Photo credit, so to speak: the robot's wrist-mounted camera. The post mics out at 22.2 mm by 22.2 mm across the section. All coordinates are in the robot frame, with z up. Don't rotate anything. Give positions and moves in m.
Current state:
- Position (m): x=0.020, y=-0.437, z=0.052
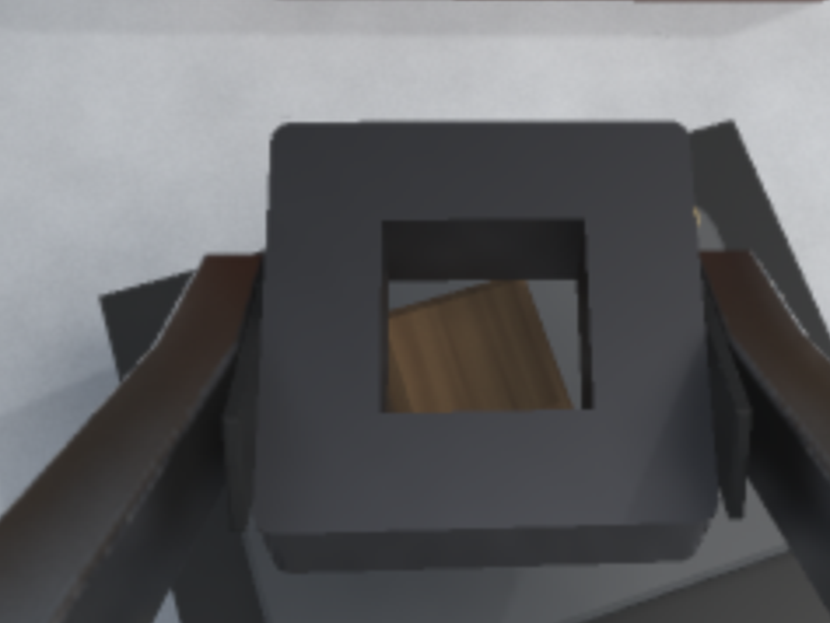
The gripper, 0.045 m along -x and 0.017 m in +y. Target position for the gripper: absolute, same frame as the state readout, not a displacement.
x=-0.025, y=-0.420, z=0.052
